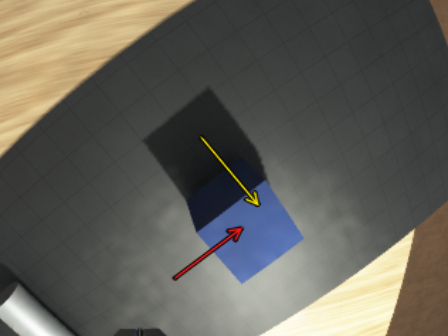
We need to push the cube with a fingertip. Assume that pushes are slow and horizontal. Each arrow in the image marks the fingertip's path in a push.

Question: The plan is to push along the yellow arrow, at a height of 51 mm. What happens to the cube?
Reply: It slides, and turns clockwise by about 25° (seen from above).
